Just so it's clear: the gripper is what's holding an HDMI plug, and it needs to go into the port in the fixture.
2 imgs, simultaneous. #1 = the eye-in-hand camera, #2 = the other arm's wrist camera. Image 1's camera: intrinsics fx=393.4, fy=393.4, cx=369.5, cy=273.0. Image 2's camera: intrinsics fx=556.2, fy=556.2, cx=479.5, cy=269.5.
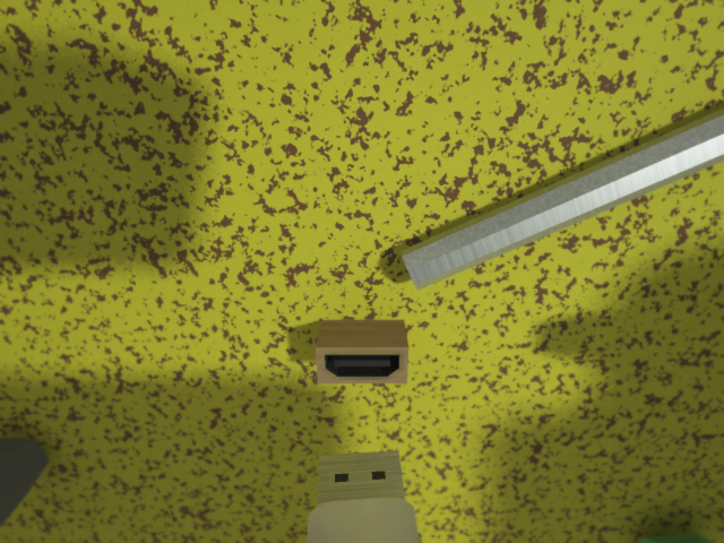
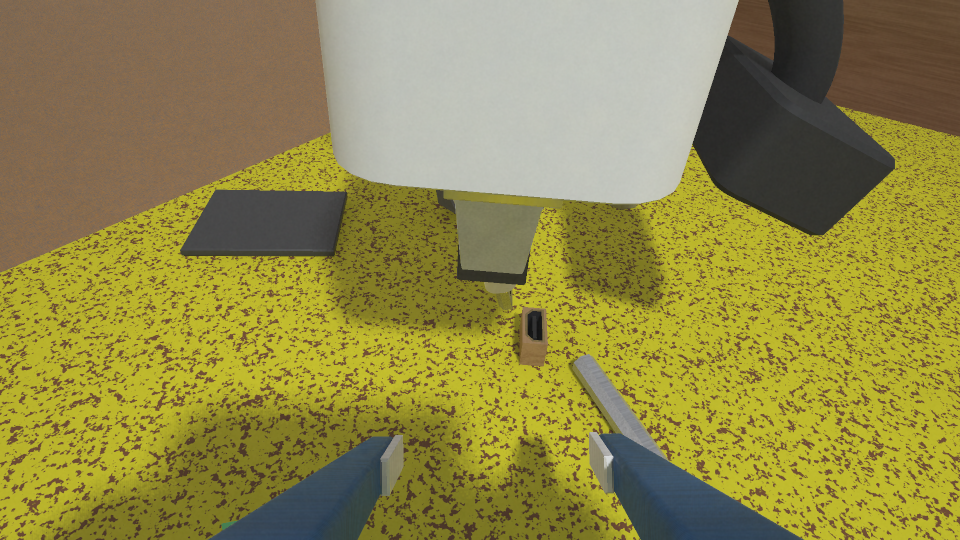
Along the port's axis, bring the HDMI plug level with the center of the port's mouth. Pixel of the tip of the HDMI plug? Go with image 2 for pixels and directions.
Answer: (503, 321)
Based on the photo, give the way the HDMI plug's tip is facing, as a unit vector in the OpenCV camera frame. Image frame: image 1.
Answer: [-0.07, -0.59, 0.80]
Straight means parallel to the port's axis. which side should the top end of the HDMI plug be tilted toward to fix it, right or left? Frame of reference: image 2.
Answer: right
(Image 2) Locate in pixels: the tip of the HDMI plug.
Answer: (506, 295)
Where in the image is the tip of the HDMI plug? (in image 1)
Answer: (359, 458)
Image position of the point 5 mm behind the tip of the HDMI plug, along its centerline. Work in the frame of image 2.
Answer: (503, 285)
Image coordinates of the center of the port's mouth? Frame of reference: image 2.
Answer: (534, 325)
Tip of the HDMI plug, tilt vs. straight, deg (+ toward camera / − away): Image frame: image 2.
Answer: -5°
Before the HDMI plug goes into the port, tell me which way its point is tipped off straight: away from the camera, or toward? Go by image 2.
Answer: Away
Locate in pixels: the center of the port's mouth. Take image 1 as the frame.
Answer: (362, 365)
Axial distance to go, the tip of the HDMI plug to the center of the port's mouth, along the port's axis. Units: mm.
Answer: 12.3 mm
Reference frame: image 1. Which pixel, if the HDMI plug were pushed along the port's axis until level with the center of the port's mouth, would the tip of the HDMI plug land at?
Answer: (360, 411)
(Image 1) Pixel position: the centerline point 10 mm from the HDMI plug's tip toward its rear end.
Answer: (362, 519)
